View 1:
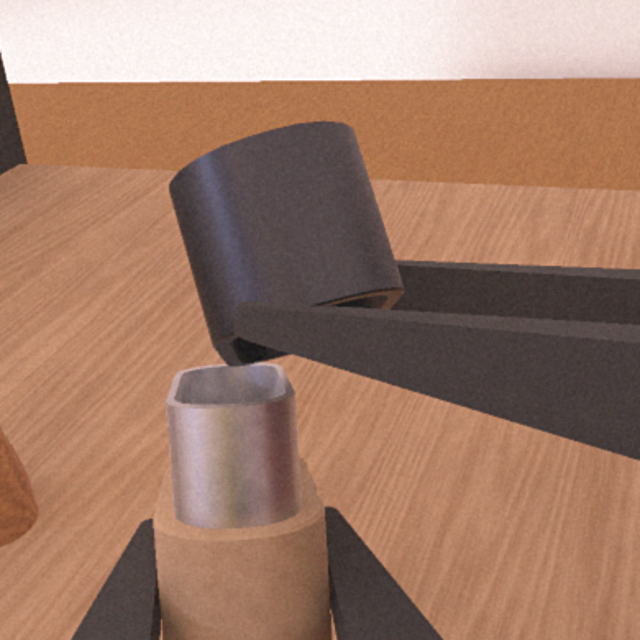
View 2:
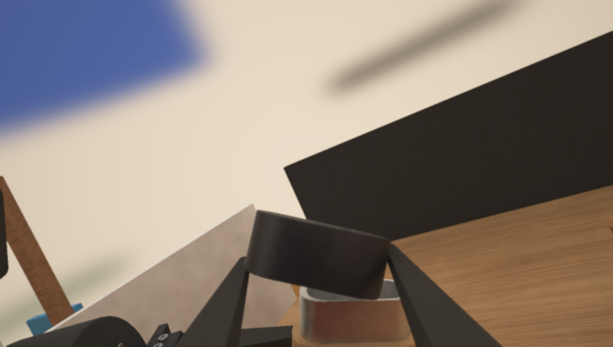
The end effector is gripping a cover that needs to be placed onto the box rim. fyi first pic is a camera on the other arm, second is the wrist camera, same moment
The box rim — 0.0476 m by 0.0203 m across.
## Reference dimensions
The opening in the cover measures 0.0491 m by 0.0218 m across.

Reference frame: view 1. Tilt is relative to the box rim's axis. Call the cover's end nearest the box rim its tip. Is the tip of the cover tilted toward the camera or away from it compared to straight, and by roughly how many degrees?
Toward the camera, 12.9°
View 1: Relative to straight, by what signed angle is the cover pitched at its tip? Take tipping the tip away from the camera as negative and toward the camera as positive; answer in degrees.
+12.9°
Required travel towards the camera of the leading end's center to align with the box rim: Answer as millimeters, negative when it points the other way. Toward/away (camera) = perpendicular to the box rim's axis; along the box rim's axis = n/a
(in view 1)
-19.0
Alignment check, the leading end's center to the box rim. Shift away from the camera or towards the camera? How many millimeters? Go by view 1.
19.0 mm away
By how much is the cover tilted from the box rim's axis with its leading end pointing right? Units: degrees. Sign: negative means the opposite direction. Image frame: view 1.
12.2
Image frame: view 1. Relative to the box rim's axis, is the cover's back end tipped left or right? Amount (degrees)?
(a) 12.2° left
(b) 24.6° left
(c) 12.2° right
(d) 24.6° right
a
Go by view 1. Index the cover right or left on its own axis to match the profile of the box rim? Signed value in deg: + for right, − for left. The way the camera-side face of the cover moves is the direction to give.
1.9
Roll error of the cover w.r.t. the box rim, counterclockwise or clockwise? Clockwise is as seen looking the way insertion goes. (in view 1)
Clockwise
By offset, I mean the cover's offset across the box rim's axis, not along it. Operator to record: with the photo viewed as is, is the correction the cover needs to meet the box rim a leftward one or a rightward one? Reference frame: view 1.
Leftward
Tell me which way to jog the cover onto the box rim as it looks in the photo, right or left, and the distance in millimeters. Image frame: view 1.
Left, 12.7 millimeters
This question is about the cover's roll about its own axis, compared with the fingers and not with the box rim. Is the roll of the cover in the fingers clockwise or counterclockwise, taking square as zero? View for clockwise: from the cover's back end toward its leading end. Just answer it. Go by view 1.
Counterclockwise
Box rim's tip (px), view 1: (229, 382)
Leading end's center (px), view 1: (305, 334)
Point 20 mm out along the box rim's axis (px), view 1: (221, 266)
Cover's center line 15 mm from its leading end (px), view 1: (277, 240)
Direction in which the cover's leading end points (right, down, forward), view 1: [0.27, 0.95, -0.14]
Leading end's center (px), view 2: (311, 281)
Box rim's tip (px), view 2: (355, 289)
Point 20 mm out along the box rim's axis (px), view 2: (356, 244)
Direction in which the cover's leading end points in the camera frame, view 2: [-0.21, 0.97, -0.08]
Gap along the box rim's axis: 9.4 mm
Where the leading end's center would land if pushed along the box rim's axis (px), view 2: (311, 304)
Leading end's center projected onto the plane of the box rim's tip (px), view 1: (309, 396)
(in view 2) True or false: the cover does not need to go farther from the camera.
False
